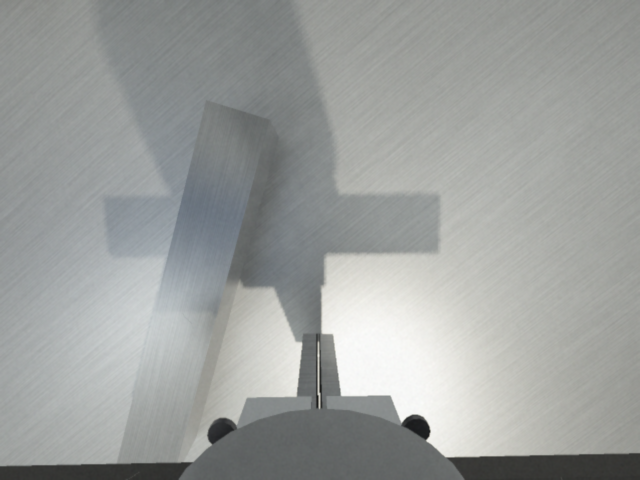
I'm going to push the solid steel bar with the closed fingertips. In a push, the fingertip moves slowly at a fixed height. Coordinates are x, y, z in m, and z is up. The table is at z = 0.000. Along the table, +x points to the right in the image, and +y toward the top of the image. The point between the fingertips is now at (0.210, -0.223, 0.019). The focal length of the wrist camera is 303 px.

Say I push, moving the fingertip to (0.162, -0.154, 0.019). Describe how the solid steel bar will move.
It slides, and turns counterclockwise by about 20° (seen from above).
